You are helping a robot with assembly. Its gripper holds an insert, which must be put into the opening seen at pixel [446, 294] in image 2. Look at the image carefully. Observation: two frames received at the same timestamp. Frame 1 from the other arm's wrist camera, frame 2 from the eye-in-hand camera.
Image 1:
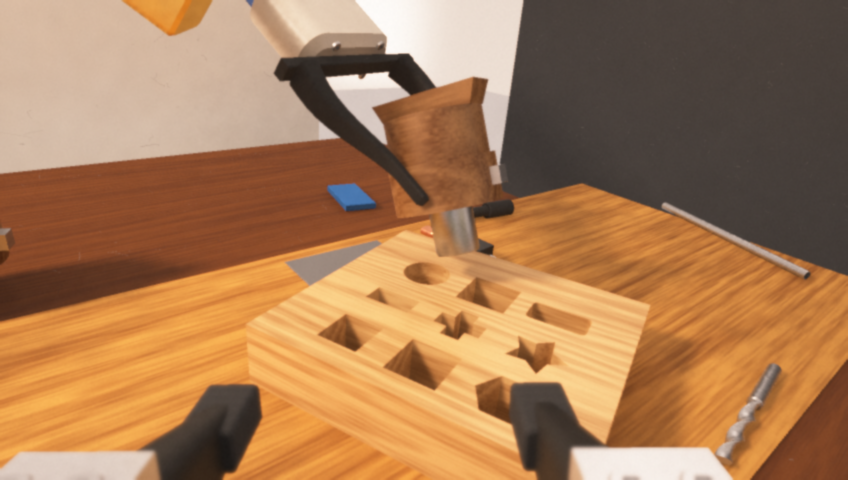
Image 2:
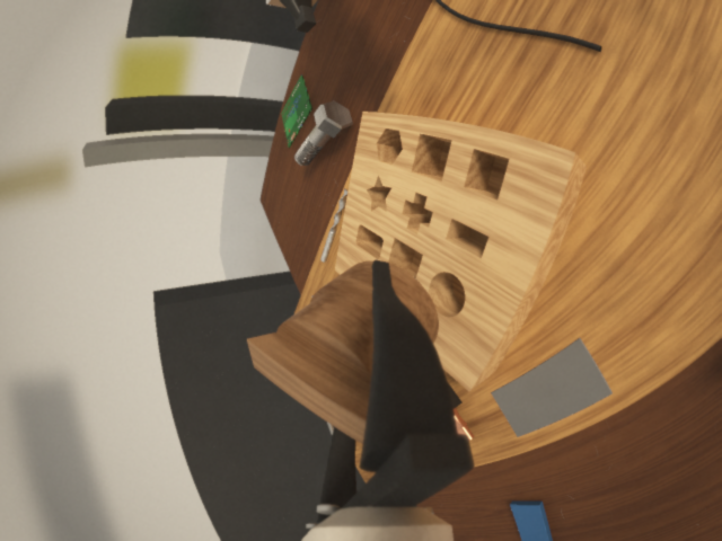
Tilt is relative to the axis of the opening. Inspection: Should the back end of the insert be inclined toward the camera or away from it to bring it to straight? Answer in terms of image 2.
The back end should be inclined 12° away from the camera.
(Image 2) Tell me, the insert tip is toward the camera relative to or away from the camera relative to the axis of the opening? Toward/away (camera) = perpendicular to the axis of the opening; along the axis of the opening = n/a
away
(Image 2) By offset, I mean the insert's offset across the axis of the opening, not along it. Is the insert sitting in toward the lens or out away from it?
out
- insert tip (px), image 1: [458, 252]
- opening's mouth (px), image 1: [426, 273]
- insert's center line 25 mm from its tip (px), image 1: [449, 203]
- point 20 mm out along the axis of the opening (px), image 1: [430, 238]
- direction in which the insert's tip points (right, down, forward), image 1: [0.19, 0.97, 0.12]
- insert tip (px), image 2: [405, 291]
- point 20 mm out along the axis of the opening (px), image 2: [421, 302]
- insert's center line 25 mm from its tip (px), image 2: [382, 315]
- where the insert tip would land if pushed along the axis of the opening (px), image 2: [425, 286]
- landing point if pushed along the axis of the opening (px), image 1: [455, 279]
